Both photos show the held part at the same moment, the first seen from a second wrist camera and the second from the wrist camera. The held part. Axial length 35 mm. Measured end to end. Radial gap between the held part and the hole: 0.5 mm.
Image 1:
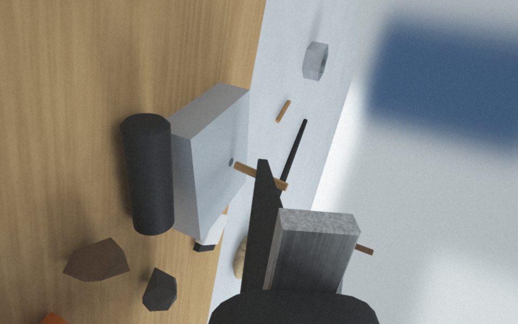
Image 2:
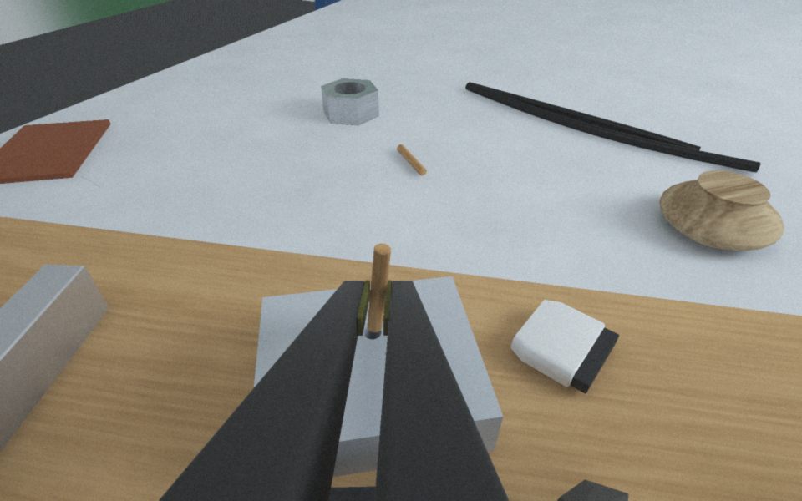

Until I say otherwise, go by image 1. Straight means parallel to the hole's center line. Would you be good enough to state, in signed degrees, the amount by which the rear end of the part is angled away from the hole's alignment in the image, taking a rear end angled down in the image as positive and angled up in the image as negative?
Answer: +5°
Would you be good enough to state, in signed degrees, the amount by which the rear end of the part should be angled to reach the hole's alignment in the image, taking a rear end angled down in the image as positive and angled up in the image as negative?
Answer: -5°
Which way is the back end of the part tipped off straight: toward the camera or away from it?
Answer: The back end is tipped away from the camera.
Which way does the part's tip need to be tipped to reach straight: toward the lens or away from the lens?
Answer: Away from the lens, by 4°.
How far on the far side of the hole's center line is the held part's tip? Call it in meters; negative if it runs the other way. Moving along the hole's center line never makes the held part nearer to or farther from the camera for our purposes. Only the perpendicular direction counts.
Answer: 0.0002
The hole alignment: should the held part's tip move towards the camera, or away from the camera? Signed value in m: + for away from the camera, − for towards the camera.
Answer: -0.0002
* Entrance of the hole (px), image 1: (231, 162)
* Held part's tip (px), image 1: (235, 164)
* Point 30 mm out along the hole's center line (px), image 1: (275, 177)
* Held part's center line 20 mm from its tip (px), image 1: (263, 177)
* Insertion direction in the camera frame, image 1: [-0.91, -0.30, 0.29]
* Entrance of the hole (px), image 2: (372, 332)
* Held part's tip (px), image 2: (374, 327)
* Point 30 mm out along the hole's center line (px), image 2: (368, 268)
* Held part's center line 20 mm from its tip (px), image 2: (378, 285)
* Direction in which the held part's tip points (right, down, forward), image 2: [-0.10, 0.77, 0.63]
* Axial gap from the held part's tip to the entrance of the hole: 0.0031 m
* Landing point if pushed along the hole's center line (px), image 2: (374, 333)
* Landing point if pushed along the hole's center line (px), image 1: (230, 163)
